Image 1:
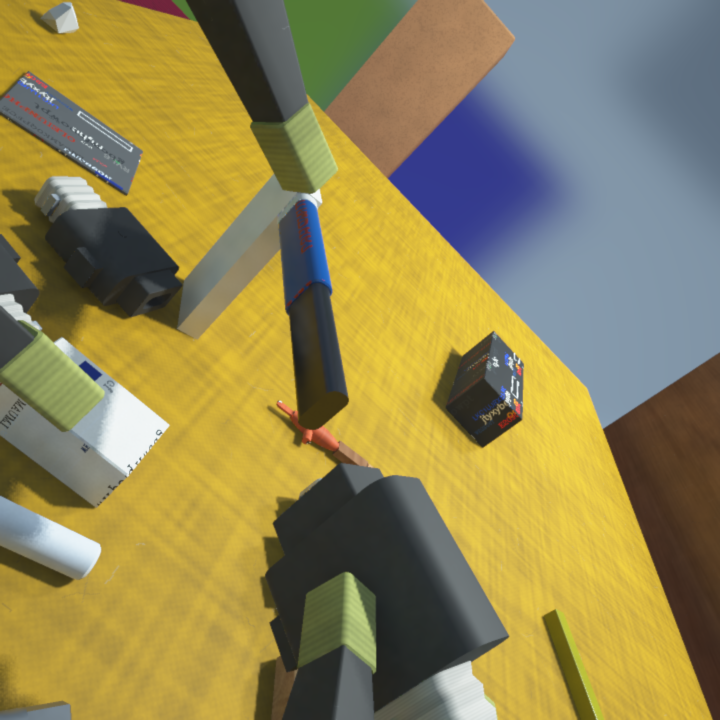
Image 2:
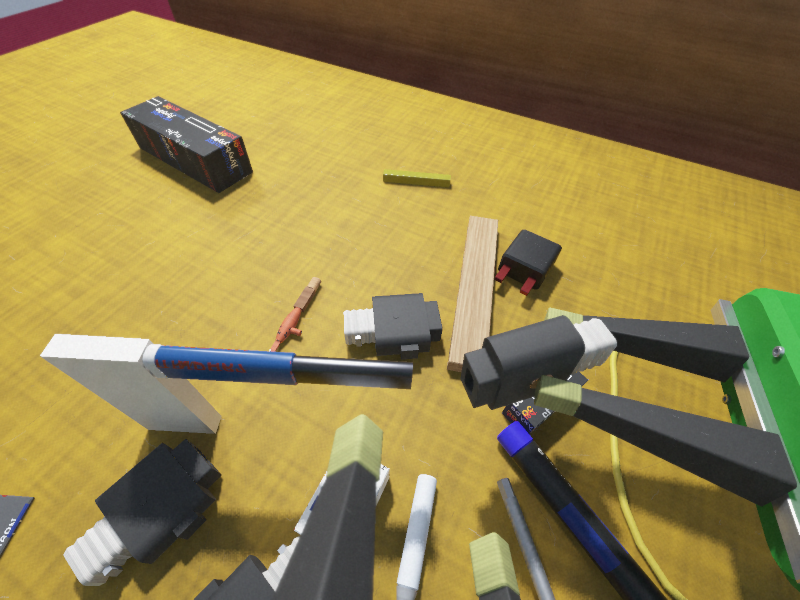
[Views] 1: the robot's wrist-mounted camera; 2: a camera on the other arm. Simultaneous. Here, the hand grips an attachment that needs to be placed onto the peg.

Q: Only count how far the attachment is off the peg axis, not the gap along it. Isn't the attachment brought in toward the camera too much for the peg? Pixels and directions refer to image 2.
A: No
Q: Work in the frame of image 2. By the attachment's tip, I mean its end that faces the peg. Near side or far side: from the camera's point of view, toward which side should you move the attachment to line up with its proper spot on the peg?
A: Near side
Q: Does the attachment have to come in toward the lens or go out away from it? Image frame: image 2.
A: in
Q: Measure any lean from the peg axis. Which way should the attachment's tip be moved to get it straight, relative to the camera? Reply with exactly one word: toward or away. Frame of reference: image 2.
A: away
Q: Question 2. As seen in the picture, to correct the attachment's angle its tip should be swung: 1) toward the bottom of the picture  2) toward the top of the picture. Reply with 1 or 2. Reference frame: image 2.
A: 2
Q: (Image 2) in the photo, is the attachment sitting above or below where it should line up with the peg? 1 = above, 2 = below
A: 2
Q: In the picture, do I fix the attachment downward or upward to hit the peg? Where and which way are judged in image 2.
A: Fix it upward in the picture.
